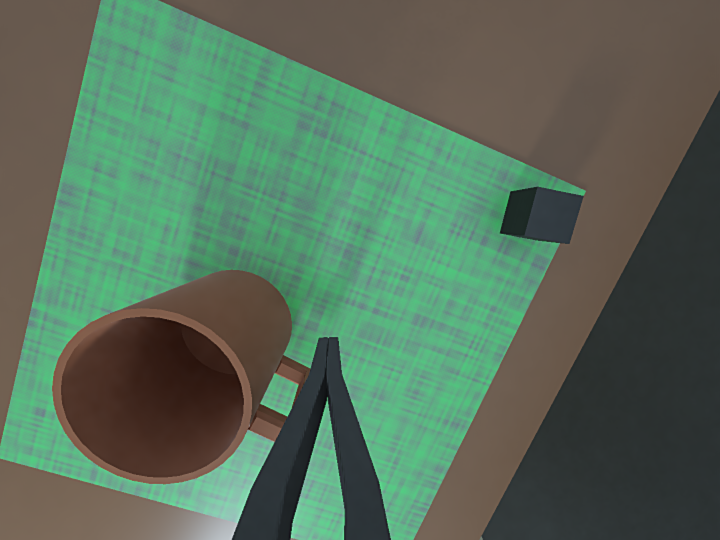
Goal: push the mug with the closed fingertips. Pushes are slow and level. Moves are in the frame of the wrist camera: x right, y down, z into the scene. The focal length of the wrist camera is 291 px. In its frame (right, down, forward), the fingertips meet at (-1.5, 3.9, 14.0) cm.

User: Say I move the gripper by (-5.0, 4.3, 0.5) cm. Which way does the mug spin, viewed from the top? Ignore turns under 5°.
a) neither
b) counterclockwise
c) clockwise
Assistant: c
